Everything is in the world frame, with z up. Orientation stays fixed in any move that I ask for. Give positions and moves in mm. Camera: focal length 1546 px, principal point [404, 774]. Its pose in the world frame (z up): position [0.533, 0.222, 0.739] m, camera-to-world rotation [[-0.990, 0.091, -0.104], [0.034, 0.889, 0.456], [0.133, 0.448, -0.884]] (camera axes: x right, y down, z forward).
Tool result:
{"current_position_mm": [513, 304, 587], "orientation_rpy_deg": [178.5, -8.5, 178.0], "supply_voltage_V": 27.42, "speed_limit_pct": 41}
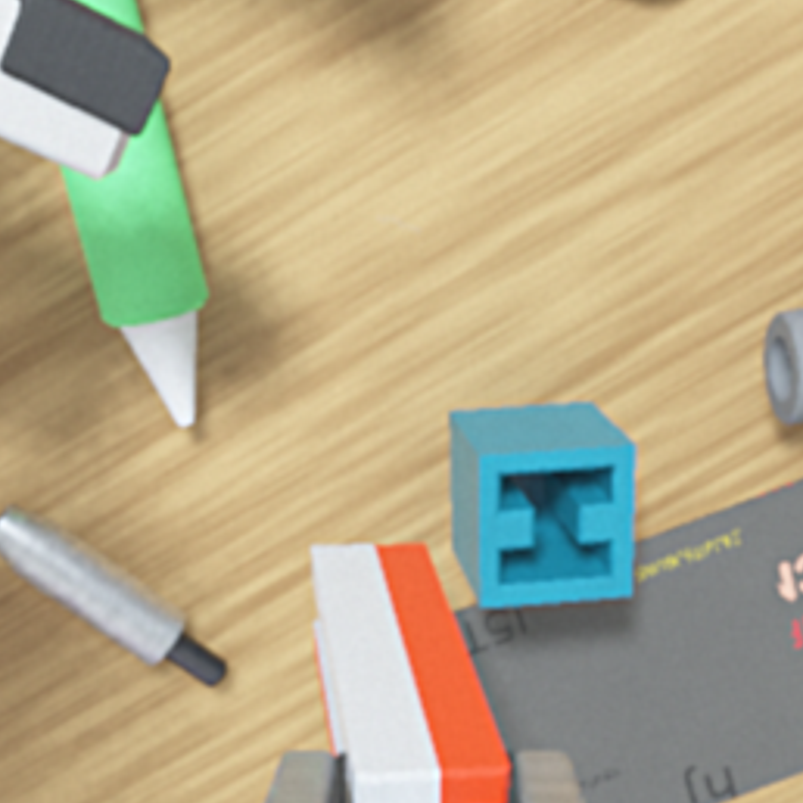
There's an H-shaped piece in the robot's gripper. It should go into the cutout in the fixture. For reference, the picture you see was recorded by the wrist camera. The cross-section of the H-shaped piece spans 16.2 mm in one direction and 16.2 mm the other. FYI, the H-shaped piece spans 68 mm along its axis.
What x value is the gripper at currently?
513 mm
